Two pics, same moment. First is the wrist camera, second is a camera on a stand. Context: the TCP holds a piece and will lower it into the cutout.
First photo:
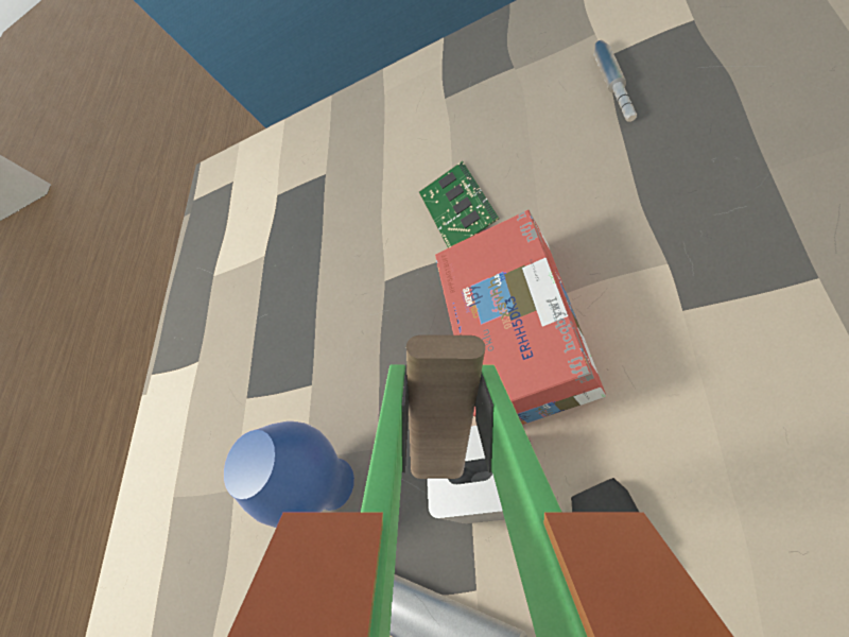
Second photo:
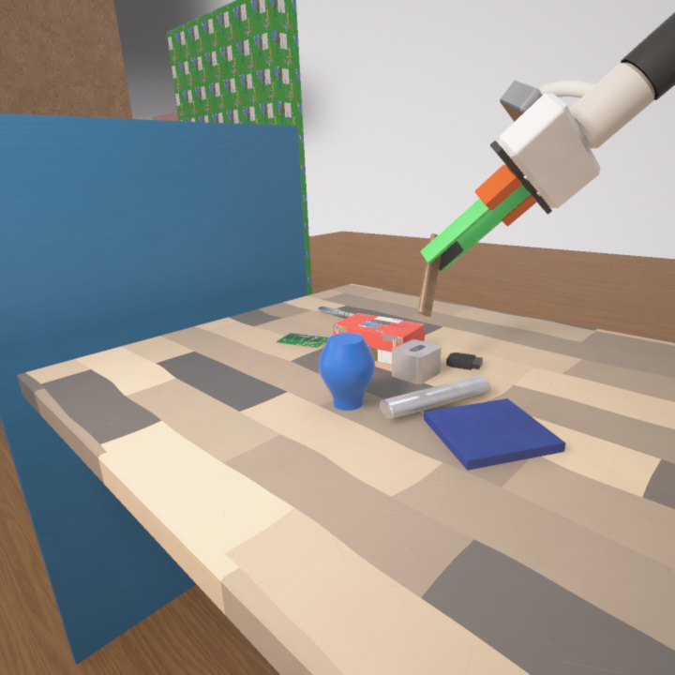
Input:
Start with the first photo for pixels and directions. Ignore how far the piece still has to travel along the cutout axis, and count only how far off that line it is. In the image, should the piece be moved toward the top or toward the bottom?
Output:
Top

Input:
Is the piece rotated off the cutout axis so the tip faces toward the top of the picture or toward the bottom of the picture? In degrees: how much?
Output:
20° down

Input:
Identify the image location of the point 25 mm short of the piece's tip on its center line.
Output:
[439, 443]

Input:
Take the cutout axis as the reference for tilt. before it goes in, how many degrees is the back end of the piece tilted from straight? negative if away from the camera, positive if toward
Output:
+22°

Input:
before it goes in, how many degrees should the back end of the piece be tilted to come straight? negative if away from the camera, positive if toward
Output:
-22°

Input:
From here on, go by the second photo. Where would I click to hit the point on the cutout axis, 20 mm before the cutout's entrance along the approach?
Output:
[417, 330]

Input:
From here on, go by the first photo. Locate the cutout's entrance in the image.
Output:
[469, 471]

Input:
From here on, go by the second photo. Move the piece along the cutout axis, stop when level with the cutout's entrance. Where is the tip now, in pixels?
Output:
[423, 348]

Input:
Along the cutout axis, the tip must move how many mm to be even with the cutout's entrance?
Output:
38.9 mm

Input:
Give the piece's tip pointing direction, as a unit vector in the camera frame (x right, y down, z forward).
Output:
[-0.19, 0.97, -0.13]

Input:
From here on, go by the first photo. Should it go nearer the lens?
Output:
No

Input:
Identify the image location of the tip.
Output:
[437, 469]

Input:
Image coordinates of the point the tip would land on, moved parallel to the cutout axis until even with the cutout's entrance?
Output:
[476, 484]

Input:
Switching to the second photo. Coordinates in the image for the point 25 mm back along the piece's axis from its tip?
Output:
[428, 291]

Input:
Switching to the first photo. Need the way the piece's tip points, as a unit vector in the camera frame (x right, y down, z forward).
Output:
[-0.01, 0.60, 0.80]

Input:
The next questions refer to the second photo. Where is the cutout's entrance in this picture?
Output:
[417, 348]

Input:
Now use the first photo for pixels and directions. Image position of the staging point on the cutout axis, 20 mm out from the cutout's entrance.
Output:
[450, 463]

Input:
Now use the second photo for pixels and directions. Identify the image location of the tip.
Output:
[424, 314]
